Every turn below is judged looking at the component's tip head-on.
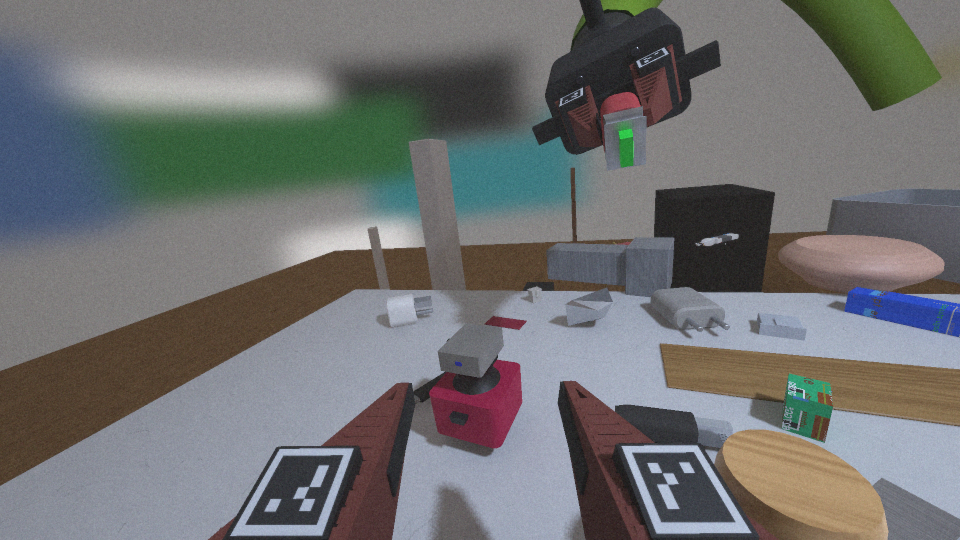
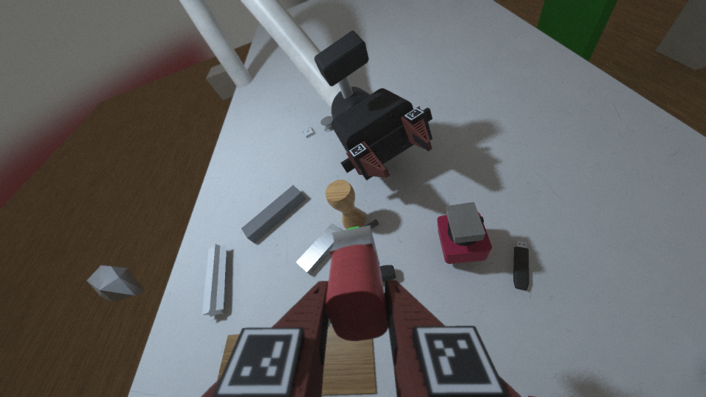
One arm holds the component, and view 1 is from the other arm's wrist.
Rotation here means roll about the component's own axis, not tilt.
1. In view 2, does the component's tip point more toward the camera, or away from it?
away

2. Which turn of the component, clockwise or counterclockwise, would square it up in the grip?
counterclockwise
